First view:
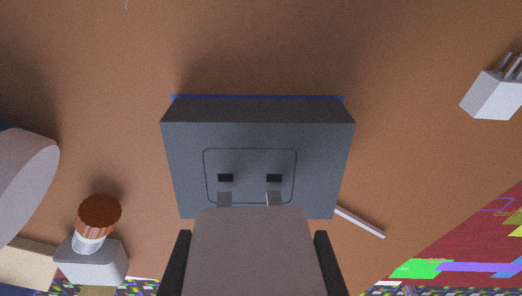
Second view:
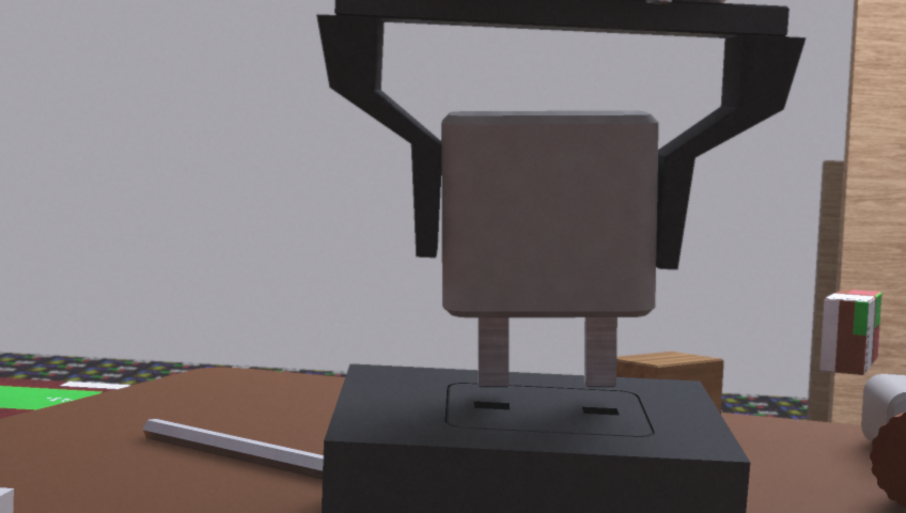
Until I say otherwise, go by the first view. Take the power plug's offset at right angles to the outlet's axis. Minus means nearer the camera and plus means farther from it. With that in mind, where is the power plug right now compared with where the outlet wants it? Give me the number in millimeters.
+6.8 mm

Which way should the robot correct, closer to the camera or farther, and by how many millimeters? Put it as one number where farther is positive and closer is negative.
-6.8 mm

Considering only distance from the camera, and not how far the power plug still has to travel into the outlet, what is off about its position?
It is too far from the camera

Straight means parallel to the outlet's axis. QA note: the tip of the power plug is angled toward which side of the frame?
Left
